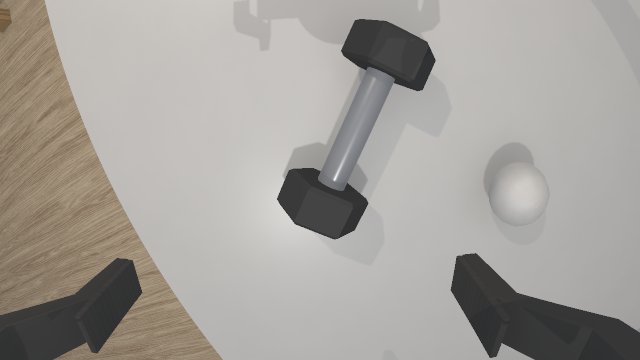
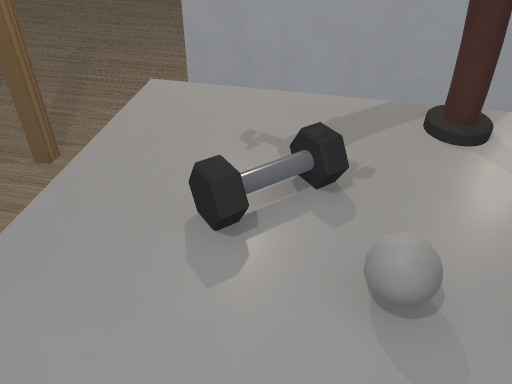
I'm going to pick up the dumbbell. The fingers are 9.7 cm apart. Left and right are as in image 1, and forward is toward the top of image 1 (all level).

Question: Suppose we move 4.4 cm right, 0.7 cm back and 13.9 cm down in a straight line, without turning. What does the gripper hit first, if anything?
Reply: Nothing
